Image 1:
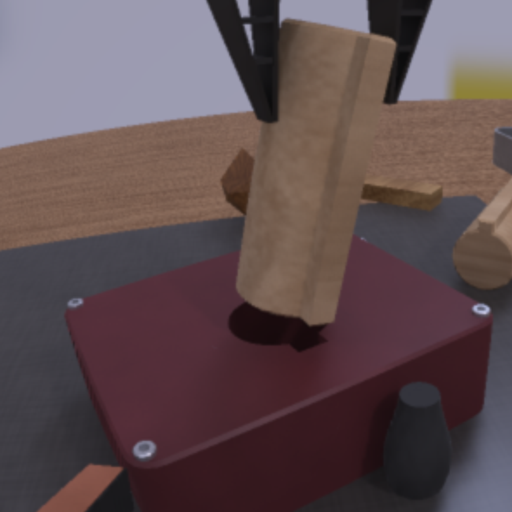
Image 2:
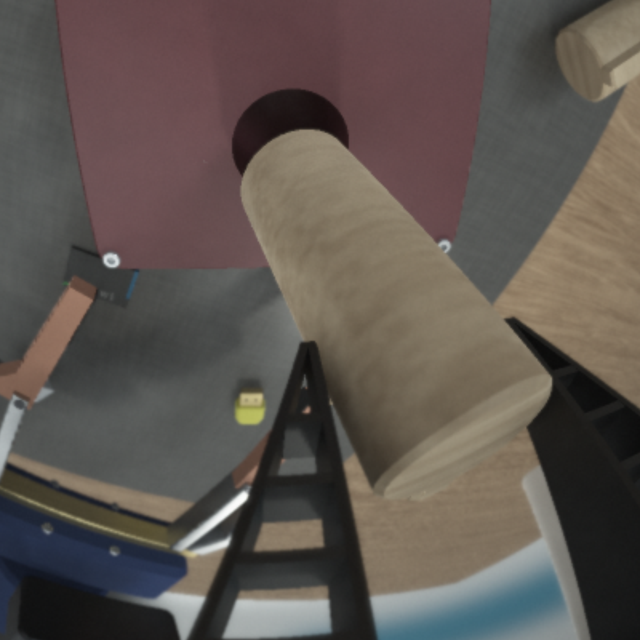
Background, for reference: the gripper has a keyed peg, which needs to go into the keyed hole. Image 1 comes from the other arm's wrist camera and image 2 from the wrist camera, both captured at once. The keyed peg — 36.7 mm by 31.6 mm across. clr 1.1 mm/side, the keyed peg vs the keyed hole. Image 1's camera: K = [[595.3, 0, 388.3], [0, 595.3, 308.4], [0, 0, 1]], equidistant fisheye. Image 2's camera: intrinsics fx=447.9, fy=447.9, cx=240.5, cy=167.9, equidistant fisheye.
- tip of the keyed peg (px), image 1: x=286, y=294
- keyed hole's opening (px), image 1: x=279, y=316
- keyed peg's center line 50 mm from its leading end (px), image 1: x=316, y=135
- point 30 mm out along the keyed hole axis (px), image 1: x=270, y=231
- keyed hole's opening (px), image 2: x=291, y=146
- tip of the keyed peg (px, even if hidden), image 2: x=296, y=181
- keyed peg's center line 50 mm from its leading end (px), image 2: x=385, y=314
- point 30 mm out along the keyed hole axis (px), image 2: x=305, y=196
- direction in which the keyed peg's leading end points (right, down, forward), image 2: [-0.23, -0.47, 0.85]
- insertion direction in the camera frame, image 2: [0.00, -0.42, 0.91]
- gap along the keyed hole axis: 10.6 mm
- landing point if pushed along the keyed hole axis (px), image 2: x=292, y=165
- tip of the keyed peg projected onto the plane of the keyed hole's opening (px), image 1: x=289, y=324
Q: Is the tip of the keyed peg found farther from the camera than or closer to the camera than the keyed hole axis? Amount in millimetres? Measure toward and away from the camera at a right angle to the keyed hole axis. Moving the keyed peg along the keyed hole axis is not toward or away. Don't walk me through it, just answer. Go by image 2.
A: farther, 5.9 mm
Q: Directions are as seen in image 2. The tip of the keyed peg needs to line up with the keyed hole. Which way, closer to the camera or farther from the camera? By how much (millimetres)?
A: closer, 5.9 mm
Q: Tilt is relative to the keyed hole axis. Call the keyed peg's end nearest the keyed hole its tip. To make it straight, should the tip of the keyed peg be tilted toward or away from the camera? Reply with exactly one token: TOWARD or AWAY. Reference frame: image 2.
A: AWAY
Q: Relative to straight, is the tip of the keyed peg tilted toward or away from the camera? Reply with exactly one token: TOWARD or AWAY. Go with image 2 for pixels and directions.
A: TOWARD
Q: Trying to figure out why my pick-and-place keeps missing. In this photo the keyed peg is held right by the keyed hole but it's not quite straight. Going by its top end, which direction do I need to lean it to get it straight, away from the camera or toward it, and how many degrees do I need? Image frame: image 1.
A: Toward the camera, 2°
